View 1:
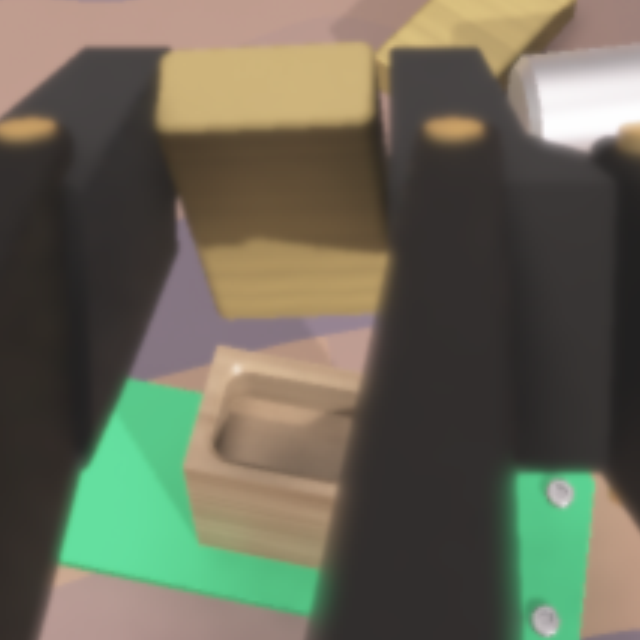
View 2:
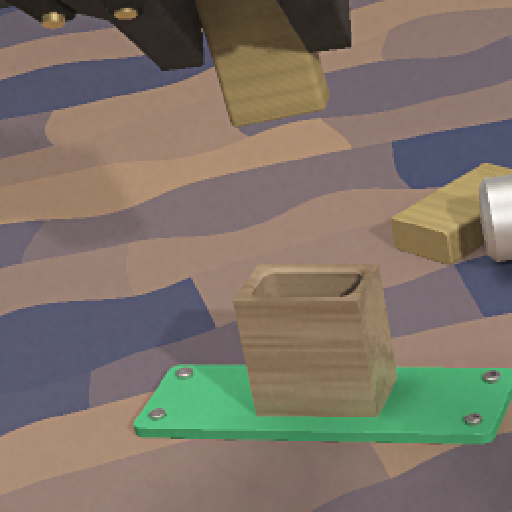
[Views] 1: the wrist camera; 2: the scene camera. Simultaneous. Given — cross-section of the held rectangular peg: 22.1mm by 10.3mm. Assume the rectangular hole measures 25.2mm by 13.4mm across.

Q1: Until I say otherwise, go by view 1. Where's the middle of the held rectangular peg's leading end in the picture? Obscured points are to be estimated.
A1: (310, 279)

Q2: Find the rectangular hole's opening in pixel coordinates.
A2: (304, 424)

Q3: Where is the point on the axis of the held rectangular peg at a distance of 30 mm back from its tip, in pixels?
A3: (277, 138)

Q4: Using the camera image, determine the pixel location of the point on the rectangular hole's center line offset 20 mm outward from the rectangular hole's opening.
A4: (301, 363)

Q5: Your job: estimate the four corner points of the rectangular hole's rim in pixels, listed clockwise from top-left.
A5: (230, 365), (398, 397), (381, 487), (206, 452)

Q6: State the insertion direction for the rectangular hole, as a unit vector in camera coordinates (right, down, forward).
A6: [-0.03, 0.64, 0.77]

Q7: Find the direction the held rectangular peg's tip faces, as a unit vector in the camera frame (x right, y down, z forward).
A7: [0.08, 0.65, 0.76]

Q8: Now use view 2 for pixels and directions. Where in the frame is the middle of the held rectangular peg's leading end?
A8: (281, 111)

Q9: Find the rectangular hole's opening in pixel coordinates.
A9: (306, 282)

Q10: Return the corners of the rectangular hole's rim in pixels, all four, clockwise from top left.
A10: (265, 269), (364, 269), (349, 295), (247, 295)

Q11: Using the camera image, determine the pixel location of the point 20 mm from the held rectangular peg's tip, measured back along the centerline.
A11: (257, 28)

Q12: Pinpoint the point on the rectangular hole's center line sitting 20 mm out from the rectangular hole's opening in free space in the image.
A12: (292, 205)

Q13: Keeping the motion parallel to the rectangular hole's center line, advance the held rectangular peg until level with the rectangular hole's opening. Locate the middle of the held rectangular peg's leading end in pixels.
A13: (312, 282)

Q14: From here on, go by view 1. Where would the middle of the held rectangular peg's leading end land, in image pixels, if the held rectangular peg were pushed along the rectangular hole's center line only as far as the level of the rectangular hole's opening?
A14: (313, 426)

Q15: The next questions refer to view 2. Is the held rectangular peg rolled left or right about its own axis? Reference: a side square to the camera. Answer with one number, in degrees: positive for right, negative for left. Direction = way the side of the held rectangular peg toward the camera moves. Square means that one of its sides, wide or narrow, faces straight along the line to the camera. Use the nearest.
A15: -13

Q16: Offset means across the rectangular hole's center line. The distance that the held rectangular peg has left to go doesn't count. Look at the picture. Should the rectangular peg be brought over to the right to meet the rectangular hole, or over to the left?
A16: left

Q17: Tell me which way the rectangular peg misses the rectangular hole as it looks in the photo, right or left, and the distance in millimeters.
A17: Right, 1.3 millimeters

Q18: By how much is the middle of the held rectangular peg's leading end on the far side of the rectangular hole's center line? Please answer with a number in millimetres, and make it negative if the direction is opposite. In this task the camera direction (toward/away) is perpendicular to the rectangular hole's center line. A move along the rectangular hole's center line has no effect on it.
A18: -0.5

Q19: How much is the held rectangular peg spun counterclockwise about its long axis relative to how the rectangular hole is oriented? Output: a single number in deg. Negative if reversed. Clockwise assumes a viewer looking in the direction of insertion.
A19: 11

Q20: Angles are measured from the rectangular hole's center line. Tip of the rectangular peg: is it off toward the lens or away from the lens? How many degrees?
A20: Toward the lens, 2°

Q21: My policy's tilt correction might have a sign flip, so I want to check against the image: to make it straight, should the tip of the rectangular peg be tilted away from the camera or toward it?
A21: The tip should be tilted away from the camera.

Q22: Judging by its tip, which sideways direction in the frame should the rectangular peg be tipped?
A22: Left

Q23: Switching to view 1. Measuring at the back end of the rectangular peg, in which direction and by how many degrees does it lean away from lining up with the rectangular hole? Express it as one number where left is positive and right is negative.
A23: +6°
